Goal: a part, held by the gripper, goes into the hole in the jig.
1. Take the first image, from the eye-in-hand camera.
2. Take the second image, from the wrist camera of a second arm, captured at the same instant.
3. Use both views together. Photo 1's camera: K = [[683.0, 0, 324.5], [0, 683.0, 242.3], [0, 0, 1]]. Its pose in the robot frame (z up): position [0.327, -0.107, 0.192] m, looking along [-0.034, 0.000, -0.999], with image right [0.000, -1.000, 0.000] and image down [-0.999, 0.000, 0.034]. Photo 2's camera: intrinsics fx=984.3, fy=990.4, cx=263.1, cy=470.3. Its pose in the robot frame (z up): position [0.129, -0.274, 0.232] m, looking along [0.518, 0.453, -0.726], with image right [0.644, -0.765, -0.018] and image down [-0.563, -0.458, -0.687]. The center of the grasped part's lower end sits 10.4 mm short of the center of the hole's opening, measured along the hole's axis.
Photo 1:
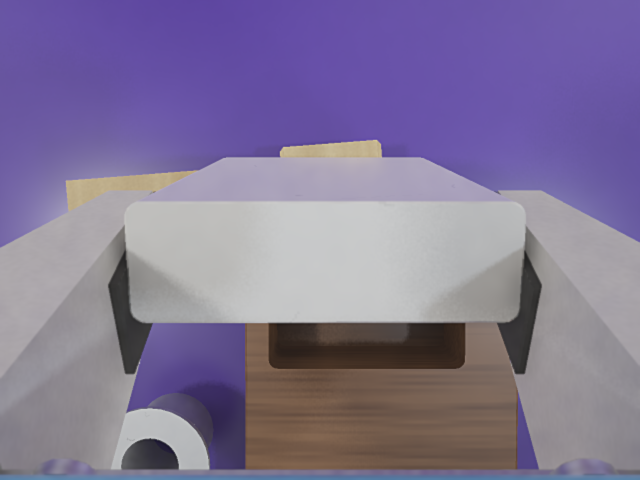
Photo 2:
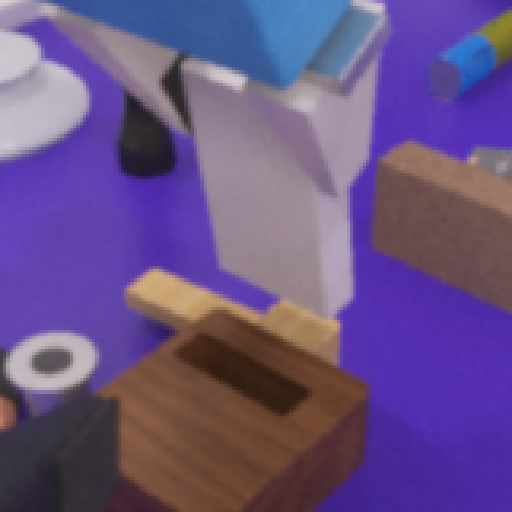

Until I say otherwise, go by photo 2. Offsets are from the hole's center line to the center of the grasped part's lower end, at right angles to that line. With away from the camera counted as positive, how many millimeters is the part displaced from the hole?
32.6 mm
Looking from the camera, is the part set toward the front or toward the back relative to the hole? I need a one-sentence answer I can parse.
It is set toward the back.
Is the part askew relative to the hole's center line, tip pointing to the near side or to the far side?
Far side
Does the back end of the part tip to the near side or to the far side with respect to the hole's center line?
Near side
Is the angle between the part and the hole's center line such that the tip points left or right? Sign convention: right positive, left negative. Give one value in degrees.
5.7
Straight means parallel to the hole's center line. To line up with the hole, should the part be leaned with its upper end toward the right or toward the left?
Its upper end should be leaned toward the right.
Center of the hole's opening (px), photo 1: [366, 337]
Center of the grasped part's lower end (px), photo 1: [323, 190]
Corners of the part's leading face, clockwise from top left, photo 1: [217, 157], [429, 157], [427, 222], [219, 222]
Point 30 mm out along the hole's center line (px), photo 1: [376, 364]
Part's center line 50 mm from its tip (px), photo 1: [324, 229]
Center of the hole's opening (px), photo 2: [240, 372]
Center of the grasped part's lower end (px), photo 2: [285, 280]
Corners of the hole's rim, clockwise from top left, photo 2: [169, 354], [201, 330], [315, 391], [283, 418]
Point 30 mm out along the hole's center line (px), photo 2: [237, 292]
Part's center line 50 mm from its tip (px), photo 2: [268, 148]
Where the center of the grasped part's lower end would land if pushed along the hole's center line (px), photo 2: [285, 306]
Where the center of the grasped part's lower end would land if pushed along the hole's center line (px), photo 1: [323, 192]
